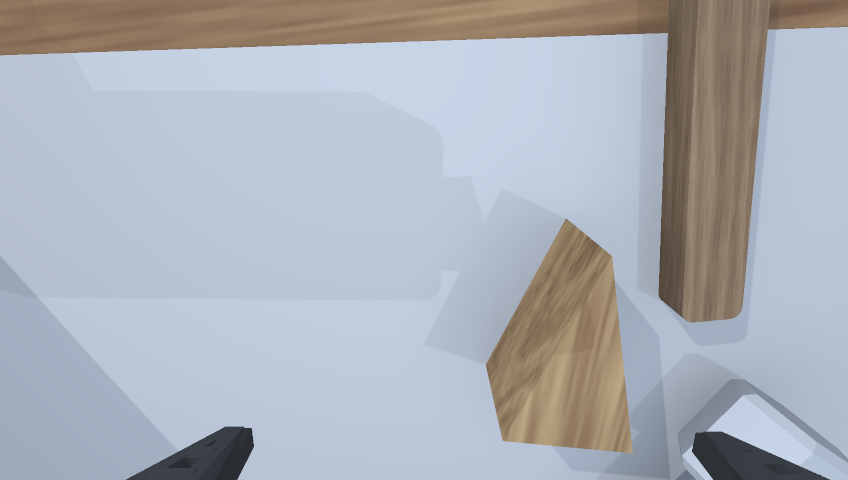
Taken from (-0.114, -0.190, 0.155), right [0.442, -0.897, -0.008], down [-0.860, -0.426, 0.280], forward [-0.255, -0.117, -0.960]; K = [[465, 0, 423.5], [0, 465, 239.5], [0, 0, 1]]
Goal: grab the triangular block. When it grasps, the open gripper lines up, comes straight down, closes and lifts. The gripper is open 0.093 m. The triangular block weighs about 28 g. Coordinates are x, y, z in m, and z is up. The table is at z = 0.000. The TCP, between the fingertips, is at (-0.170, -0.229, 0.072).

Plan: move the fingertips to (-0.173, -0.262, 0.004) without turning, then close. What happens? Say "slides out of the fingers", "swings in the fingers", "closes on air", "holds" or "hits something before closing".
holds

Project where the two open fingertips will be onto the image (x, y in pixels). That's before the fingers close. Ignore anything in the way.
(404, 347) and (662, 350)
